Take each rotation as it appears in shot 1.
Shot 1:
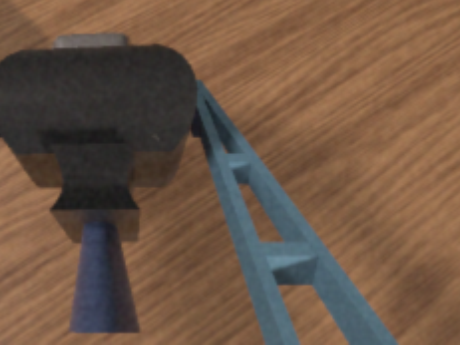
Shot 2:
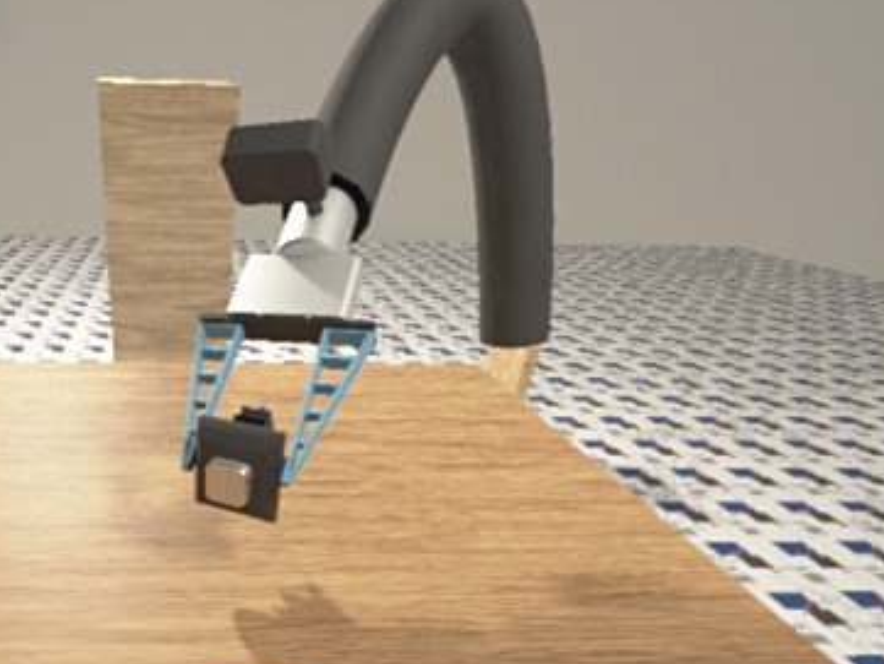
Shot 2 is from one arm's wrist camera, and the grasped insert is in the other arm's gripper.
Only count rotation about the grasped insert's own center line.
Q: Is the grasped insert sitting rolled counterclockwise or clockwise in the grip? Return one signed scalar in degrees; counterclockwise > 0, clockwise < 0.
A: 6
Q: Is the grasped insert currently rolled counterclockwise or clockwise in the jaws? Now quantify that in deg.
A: counterclockwise, 6 deg
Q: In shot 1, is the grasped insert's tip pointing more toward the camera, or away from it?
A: away
